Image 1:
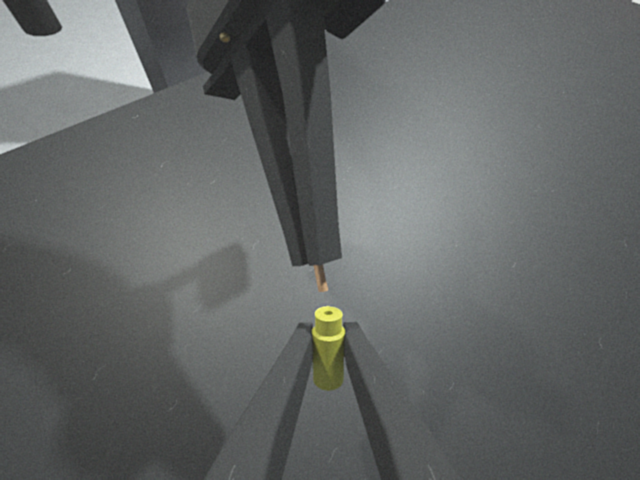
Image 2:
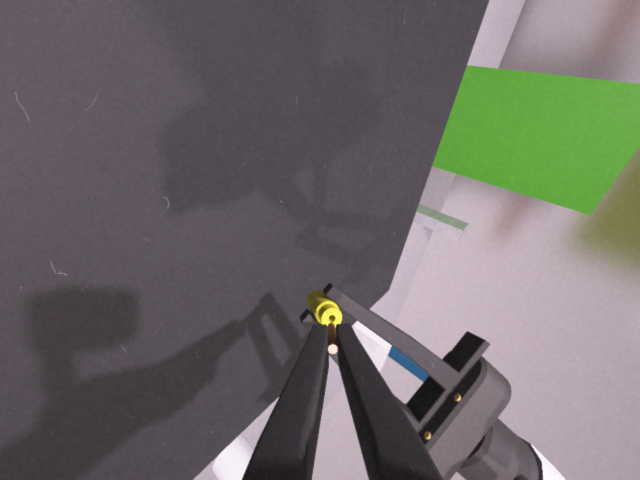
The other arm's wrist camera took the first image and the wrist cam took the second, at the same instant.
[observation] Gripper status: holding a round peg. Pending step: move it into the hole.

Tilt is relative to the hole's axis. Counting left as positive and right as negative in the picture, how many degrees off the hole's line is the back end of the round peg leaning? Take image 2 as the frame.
16°
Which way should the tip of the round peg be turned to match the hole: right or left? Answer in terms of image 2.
Left
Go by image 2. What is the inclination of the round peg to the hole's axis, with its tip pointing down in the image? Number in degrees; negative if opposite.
0
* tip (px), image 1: (323, 290)
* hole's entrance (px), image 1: (328, 312)
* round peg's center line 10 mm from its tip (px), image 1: (319, 272)
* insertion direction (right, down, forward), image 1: [0.00, 0.97, 0.25]
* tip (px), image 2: (331, 326)
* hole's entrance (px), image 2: (332, 318)
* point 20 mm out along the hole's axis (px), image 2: (341, 330)
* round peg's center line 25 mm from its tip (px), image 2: (332, 345)
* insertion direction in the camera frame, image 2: [-0.25, -0.09, 0.96]
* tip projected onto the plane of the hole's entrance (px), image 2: (326, 319)
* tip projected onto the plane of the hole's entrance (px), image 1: (323, 310)
